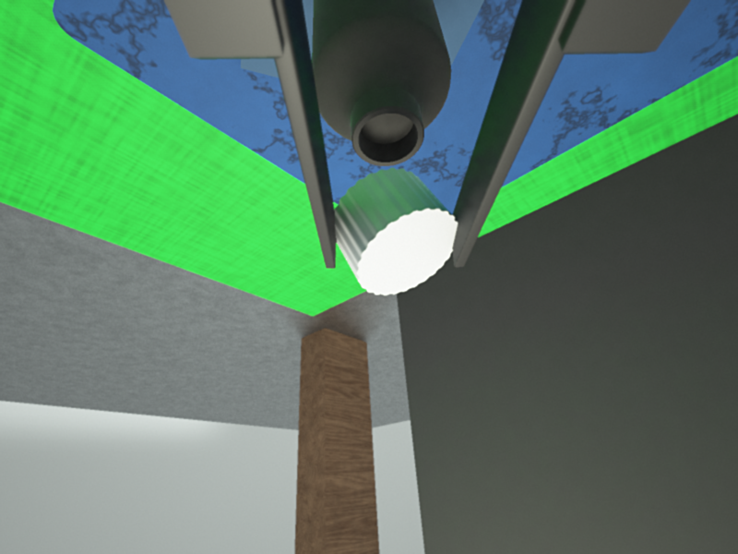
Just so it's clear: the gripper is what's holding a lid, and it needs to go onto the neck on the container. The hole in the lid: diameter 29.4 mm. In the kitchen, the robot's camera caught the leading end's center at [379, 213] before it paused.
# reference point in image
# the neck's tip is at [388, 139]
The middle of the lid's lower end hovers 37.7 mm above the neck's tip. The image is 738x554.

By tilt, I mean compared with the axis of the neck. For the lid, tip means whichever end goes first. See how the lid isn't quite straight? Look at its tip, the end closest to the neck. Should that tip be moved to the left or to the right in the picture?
Right

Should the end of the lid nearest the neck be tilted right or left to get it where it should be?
right

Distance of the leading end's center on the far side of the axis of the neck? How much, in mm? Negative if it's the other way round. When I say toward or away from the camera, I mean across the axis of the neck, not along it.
-2

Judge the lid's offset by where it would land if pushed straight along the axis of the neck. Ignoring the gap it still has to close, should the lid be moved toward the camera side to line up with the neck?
No

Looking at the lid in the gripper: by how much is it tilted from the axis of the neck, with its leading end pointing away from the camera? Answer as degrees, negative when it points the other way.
7

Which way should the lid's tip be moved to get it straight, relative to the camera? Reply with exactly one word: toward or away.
toward
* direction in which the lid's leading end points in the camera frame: [-0.42, -0.70, 0.58]
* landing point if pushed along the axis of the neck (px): [372, 138]
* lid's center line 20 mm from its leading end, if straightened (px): [384, 263]
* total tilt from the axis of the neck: 23°
